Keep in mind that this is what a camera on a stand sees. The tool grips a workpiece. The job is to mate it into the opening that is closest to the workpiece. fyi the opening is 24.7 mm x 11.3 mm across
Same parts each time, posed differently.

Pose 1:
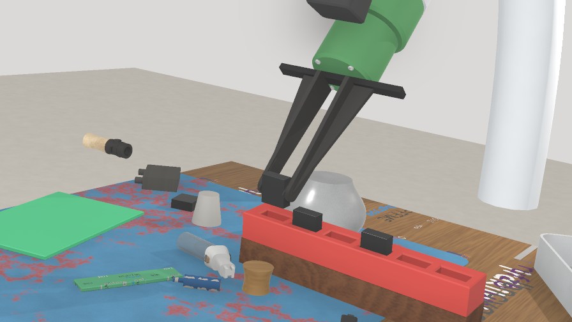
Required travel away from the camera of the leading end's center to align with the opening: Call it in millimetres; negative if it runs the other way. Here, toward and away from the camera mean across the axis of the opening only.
0.0
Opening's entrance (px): (275, 214)
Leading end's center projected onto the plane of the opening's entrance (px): (275, 214)
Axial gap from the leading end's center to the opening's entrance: 10.1 mm

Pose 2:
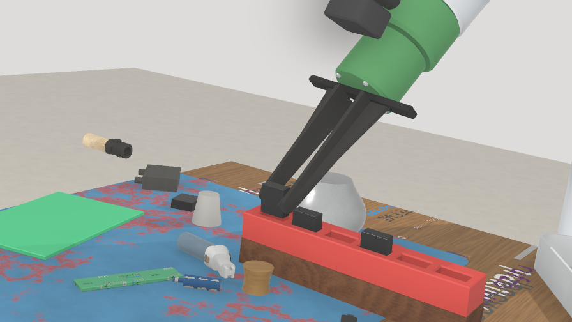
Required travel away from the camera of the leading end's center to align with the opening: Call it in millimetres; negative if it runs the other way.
0.4
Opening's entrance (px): (275, 214)
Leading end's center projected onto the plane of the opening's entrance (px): (274, 215)
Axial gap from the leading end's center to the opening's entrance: 1.3 mm

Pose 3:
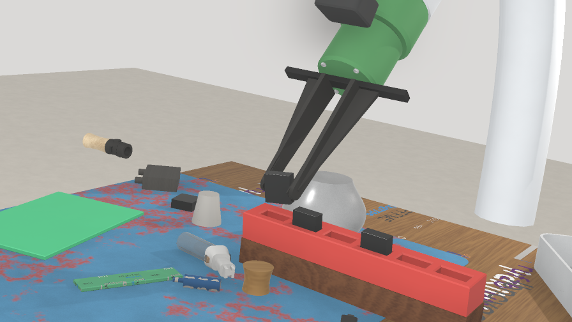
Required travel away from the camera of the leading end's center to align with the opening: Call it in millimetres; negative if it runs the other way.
-4.9
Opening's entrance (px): (275, 214)
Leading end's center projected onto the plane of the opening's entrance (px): (279, 212)
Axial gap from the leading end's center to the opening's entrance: 10.0 mm

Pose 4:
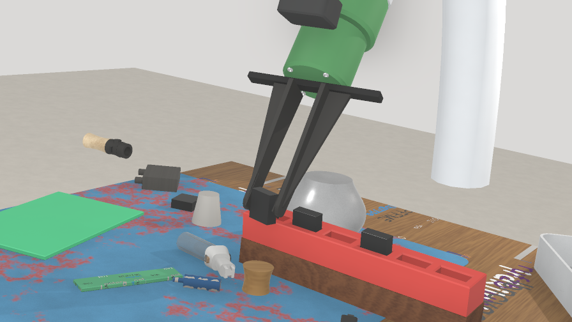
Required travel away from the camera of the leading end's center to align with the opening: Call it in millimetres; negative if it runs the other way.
14.4
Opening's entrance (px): (275, 214)
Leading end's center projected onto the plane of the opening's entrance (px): (262, 221)
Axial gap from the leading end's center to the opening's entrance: 0.9 mm

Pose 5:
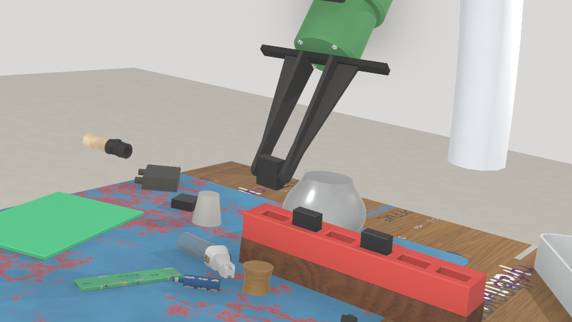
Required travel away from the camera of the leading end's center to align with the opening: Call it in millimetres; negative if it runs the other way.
-14.8
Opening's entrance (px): (275, 214)
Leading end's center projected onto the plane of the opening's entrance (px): (269, 208)
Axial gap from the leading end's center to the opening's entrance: 20.0 mm

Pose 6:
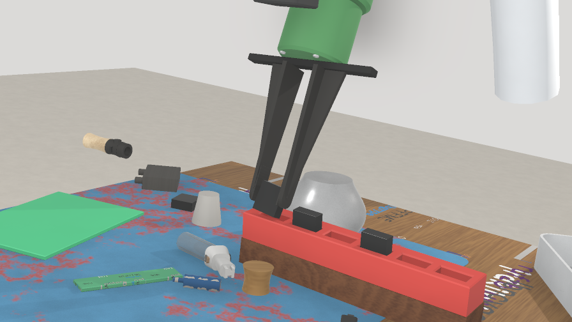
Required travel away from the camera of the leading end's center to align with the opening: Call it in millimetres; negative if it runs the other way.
4.6
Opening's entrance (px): (275, 214)
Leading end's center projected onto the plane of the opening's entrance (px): (265, 216)
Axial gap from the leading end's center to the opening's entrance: 3.1 mm

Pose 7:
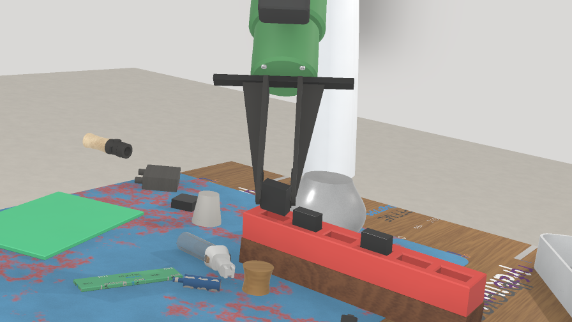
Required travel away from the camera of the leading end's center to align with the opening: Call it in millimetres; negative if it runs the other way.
0.6
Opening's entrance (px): (275, 214)
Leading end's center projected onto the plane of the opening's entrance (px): (274, 215)
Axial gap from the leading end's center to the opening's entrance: 4.8 mm

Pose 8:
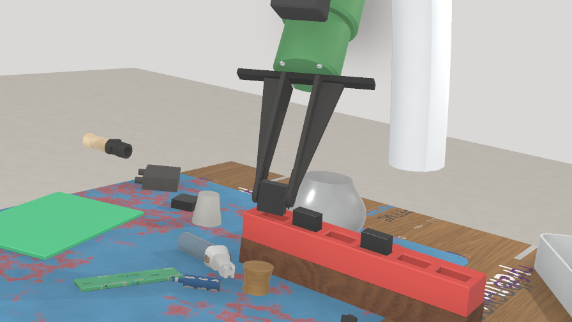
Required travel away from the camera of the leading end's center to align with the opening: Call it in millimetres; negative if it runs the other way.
1.3
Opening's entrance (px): (275, 214)
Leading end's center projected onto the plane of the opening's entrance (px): (270, 215)
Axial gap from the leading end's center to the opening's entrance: 3.3 mm
